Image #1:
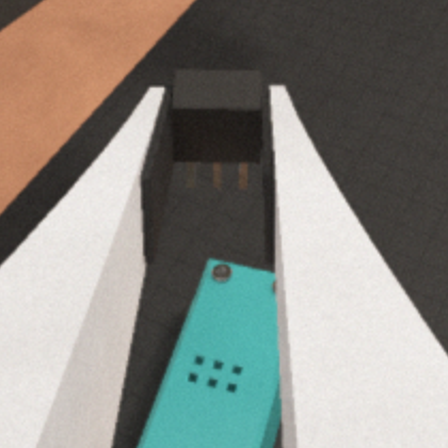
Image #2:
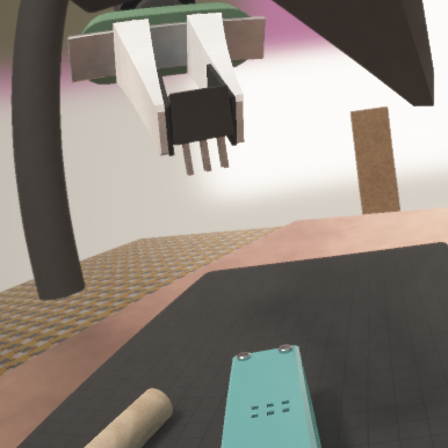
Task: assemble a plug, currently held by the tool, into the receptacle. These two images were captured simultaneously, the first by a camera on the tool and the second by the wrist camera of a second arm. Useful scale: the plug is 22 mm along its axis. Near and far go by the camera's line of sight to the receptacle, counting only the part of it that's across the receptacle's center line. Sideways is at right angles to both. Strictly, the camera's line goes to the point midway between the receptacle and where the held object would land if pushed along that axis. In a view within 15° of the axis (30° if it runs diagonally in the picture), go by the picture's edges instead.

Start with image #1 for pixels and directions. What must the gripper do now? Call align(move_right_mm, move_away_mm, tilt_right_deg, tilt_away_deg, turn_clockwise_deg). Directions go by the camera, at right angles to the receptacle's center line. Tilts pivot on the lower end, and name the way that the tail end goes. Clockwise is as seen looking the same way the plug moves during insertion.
align(-2.8, 0.9, -2, -4, 16)
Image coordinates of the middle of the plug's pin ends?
(217, 176)
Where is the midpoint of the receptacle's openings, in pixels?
(214, 373)
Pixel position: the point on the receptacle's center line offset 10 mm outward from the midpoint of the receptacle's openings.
(213, 351)
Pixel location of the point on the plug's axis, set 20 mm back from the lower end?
(217, 98)
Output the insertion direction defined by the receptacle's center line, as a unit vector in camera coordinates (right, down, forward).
[0.02, 0.73, 0.68]
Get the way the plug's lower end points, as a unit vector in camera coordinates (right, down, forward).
[-0.01, 0.78, 0.63]
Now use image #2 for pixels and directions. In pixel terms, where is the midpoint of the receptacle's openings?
(270, 408)
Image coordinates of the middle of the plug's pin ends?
(207, 170)
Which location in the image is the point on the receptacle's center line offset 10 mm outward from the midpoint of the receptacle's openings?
(262, 381)
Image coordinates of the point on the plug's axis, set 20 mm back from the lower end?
(197, 99)
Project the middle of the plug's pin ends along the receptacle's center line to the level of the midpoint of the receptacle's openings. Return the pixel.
(261, 410)
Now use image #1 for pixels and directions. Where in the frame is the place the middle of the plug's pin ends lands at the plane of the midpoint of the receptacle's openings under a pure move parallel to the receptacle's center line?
(226, 375)
